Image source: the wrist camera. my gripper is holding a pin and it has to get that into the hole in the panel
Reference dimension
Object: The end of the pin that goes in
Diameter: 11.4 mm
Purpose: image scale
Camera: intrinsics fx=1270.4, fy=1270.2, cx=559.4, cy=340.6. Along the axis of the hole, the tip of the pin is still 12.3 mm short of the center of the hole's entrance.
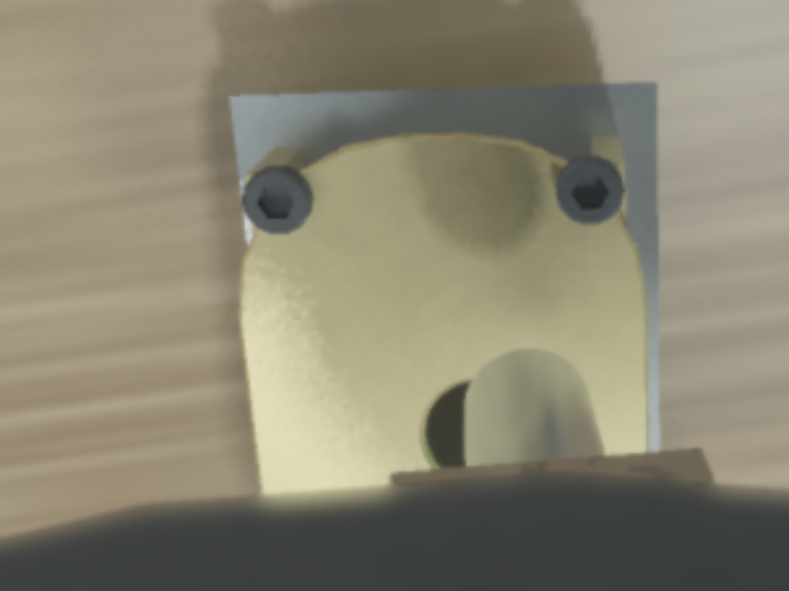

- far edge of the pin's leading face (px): [522, 443]
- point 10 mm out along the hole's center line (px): [475, 478]
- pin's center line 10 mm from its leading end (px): [533, 446]
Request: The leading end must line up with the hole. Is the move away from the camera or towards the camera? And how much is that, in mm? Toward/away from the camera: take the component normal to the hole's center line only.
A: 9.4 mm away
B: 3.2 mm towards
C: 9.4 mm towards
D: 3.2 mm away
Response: A
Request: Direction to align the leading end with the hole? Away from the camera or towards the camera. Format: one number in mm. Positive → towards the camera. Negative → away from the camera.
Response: -9.4
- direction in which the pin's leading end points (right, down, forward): [-0.08, -0.33, 0.94]
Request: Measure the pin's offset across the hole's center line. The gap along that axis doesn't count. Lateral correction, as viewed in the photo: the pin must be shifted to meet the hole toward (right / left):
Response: Left
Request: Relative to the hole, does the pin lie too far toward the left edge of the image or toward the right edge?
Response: It lies too far toward the right edge.
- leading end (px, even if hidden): [527, 401]
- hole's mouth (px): [481, 435]
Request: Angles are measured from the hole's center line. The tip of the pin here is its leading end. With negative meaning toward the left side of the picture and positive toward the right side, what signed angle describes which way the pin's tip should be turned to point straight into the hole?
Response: +4°
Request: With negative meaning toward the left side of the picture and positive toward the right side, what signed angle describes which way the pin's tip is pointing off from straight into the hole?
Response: -4°
